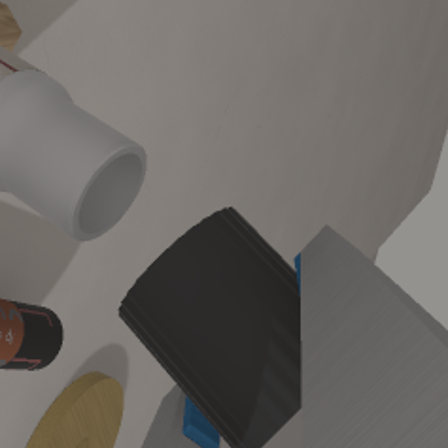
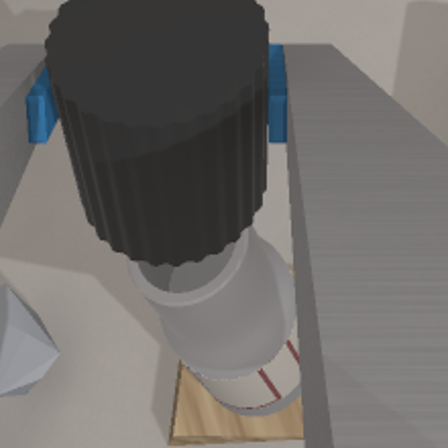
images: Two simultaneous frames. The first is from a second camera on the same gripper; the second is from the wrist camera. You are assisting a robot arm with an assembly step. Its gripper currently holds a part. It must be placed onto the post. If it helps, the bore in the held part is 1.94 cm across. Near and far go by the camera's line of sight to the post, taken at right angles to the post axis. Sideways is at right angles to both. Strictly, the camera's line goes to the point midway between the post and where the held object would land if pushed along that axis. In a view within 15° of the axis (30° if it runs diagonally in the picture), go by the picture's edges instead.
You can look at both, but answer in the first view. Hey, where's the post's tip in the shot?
(111, 193)

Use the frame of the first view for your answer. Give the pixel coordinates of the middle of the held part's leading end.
(178, 262)

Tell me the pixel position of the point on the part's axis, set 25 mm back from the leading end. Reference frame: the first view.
(297, 393)

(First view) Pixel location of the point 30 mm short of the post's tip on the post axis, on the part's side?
(271, 300)

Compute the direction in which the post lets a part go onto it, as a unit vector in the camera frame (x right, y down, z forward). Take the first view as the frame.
[-0.80, -0.46, 0.38]

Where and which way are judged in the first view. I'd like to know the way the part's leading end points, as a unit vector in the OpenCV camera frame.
[-0.68, -0.67, 0.31]

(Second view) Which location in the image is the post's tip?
(186, 239)

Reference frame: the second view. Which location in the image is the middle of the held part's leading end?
(174, 177)

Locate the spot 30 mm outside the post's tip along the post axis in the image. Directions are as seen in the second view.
(104, 118)

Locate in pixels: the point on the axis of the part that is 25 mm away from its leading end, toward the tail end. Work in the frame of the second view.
(159, 43)

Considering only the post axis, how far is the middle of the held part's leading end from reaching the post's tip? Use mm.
14.8 mm

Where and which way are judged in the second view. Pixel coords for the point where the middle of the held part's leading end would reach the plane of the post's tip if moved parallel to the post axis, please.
(208, 232)

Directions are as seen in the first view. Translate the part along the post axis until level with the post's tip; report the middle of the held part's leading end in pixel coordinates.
(104, 211)

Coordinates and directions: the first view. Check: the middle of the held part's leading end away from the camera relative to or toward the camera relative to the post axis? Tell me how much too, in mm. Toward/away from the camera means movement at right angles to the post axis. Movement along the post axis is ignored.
away, 1.6 mm

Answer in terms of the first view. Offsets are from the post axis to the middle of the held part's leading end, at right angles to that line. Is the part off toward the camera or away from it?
away

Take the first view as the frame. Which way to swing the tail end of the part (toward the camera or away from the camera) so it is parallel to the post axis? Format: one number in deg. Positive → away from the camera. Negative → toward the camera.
-7

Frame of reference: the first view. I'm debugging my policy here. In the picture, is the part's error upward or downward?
Downward

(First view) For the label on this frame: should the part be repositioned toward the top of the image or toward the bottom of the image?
Top

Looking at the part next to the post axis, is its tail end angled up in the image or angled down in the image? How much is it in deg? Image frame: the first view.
down, 13°

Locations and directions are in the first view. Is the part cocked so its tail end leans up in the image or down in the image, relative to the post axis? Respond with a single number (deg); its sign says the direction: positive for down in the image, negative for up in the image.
13
